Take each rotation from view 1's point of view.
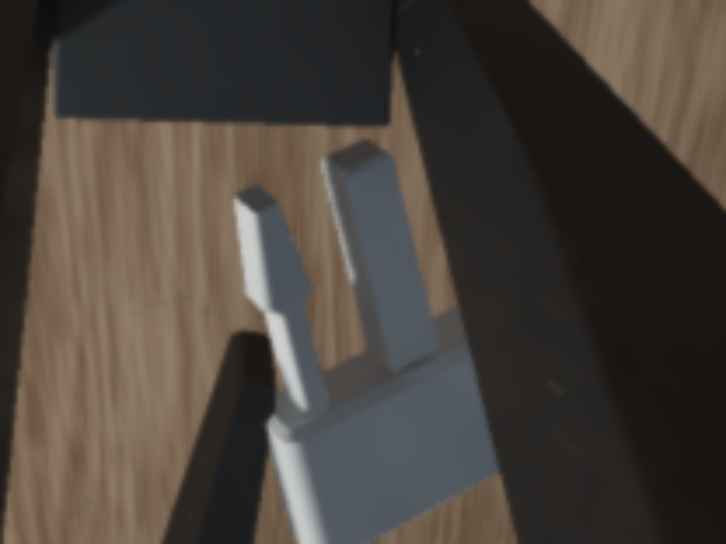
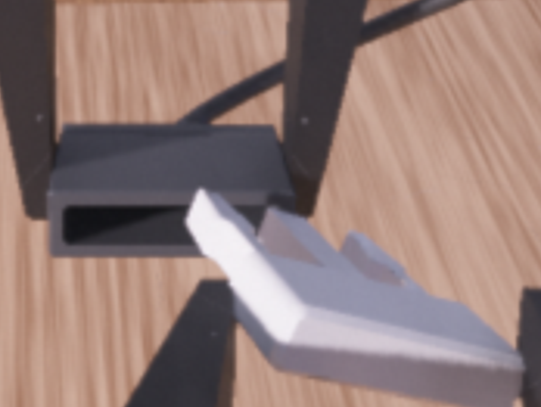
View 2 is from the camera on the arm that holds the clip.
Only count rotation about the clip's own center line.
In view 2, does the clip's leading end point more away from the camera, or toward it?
Away
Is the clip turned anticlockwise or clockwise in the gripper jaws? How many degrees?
Anticlockwise, 23 degrees
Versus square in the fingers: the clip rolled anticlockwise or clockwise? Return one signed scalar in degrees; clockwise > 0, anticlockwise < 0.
-23
